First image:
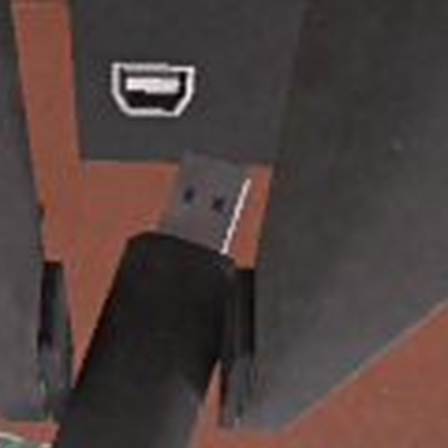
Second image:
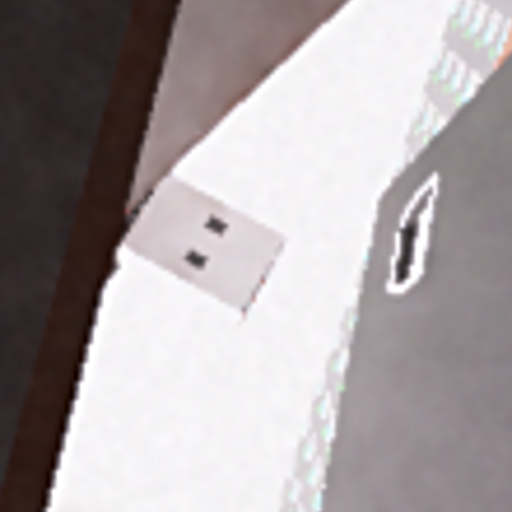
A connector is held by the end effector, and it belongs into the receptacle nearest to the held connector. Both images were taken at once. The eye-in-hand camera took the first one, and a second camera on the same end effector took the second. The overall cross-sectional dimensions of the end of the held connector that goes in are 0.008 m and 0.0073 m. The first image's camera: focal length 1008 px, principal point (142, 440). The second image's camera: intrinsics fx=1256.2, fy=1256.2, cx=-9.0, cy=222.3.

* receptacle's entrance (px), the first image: (152, 90)
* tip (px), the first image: (216, 173)
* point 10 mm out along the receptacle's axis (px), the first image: (150, 158)
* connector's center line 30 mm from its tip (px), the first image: (136, 399)
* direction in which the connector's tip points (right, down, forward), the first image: [0.32, -0.92, 0.24]
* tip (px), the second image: (260, 289)
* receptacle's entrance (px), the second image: (411, 239)
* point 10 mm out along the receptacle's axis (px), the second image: (300, 210)
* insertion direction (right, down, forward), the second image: [0.96, 0.26, -0.07]
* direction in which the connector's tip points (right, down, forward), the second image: [0.84, 0.48, -0.24]
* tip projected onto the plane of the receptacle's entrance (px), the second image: (396, 325)
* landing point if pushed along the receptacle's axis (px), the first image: (217, 92)

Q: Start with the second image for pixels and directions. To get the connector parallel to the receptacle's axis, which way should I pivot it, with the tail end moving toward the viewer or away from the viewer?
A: toward

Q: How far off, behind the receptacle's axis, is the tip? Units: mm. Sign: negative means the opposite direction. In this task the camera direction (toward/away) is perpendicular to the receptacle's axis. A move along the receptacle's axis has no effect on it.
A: -3

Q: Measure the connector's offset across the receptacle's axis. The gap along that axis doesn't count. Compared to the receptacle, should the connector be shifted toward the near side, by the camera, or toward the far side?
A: Toward the far side, 3 mm.

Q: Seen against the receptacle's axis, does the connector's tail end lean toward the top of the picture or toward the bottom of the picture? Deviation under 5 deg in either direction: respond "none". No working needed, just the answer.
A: up

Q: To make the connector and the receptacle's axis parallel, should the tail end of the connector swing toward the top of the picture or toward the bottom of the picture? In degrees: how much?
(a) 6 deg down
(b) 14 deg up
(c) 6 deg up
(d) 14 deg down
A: d

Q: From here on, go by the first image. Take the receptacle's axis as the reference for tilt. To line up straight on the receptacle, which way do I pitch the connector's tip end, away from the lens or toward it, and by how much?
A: Away from the lens, 5°

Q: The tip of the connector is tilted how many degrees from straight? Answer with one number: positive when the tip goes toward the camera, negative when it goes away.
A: +5°
